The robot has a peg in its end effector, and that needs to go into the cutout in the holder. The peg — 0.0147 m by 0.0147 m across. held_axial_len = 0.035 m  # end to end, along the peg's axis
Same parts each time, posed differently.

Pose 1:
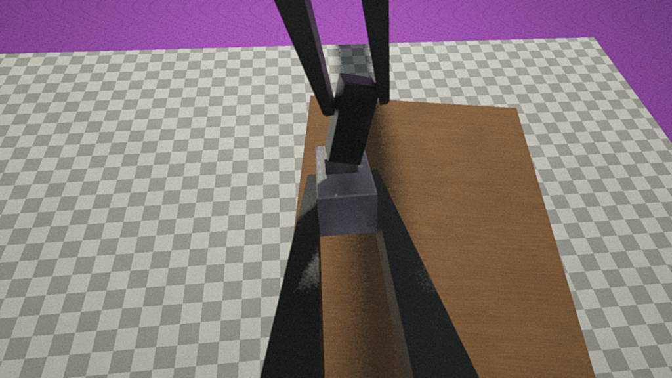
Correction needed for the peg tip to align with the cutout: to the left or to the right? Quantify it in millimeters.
left, 0.6 mm
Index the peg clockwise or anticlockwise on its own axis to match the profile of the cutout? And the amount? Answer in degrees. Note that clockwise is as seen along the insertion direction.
clockwise, 4°
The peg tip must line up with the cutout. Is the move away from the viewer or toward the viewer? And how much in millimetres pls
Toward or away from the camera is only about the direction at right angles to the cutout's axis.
away, 4.7 mm
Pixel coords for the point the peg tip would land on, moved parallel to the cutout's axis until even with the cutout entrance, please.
(342, 170)
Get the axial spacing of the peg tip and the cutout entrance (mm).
7.0 mm

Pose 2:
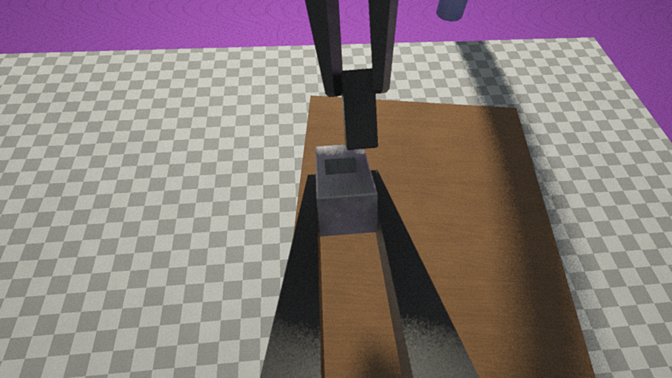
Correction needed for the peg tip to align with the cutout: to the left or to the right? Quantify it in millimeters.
left, 9.9 mm
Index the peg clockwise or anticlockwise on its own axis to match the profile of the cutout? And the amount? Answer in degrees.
anticlockwise, 1°
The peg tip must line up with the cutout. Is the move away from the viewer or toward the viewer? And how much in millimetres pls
toward, 6.8 mm
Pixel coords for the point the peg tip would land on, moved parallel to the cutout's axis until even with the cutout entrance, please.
(361, 158)
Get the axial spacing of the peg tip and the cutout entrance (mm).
6.1 mm

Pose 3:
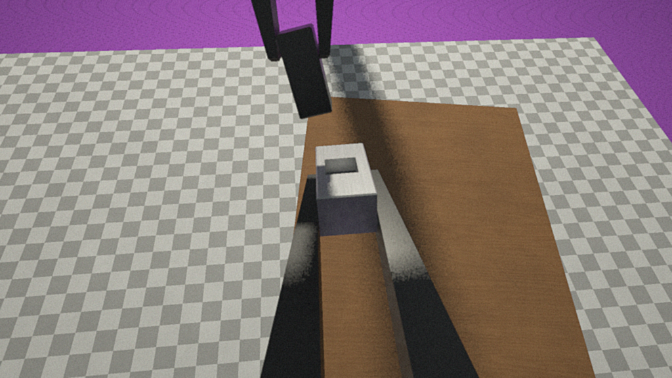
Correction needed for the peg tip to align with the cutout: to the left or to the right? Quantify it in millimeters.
right, 9.5 mm
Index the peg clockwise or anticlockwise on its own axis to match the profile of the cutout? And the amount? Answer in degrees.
anticlockwise, 2°
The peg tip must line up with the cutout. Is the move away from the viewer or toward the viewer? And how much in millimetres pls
toward, 6.7 mm
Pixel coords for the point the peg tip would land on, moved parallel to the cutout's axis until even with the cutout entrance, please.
(321, 160)
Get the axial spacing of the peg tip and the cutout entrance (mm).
25.2 mm

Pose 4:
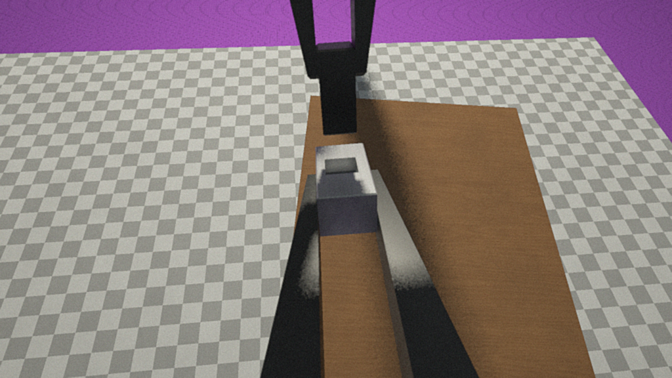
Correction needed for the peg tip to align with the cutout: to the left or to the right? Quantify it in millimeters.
0.0 mm
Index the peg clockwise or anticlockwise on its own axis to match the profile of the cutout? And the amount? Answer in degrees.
0°
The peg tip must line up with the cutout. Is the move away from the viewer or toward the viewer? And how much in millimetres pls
0.0 mm
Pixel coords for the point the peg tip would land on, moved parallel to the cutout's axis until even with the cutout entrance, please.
(341, 165)
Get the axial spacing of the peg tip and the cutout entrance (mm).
18.9 mm

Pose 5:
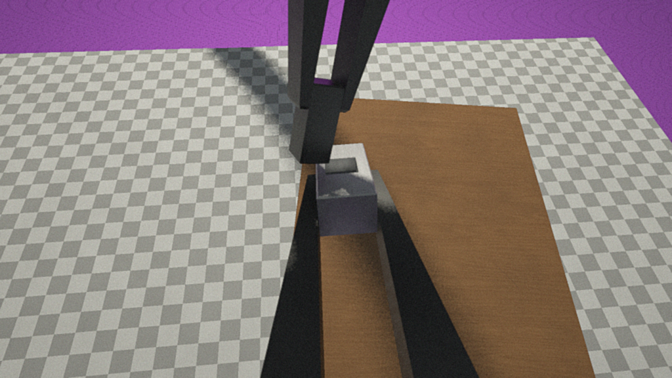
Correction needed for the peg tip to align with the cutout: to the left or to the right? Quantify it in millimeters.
right, 15.0 mm
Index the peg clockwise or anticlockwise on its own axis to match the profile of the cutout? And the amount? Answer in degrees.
clockwise, 22°
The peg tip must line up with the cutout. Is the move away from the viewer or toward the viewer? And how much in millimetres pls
away, 1.0 mm
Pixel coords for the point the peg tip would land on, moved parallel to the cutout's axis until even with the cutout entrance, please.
(309, 169)
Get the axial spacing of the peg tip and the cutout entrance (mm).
5.9 mm

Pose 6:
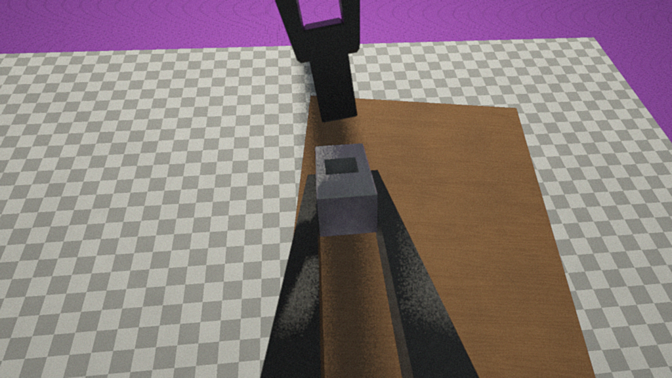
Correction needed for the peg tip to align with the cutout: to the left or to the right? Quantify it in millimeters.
left, 0.2 mm
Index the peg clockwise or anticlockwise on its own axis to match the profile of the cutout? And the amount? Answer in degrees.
0°
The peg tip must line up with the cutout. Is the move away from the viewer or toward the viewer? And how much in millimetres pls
away, 6.5 mm
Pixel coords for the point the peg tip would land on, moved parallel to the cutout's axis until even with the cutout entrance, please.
(341, 172)
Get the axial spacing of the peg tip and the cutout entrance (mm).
28.2 mm

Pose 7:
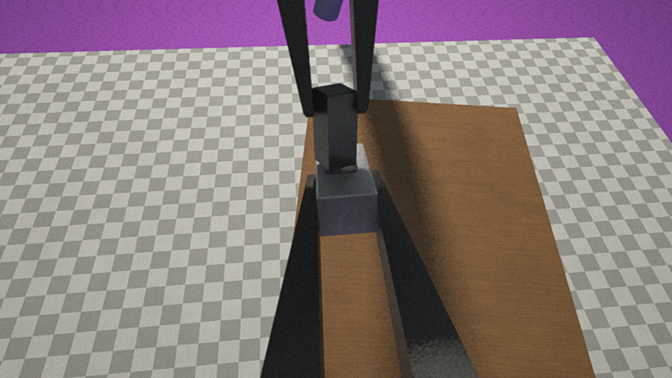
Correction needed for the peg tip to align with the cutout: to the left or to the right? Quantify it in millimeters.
right, 2.7 mm
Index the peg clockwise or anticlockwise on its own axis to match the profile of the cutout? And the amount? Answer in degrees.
clockwise, 26°
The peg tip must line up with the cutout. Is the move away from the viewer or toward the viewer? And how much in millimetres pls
toward, 0.4 mm
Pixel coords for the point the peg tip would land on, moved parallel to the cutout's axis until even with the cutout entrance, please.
(335, 165)
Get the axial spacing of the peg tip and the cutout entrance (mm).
1.4 mm

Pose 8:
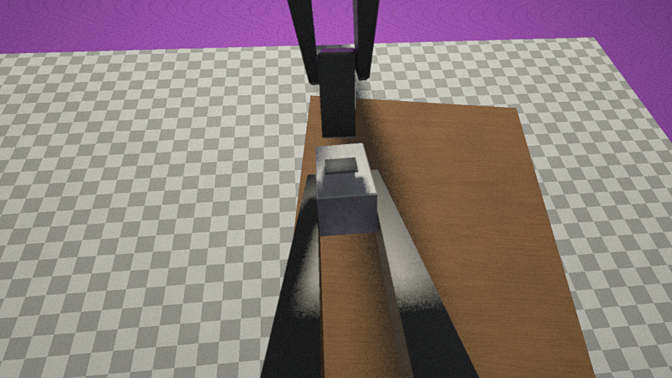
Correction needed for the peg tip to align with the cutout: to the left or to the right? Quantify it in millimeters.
left, 0.2 mm
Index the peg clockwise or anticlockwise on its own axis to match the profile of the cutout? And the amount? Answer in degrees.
anticlockwise, 6°
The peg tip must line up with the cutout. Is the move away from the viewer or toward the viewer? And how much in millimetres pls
toward, 0.3 mm
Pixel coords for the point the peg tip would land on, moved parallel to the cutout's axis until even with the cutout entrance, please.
(341, 165)
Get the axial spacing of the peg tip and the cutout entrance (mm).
16.6 mm
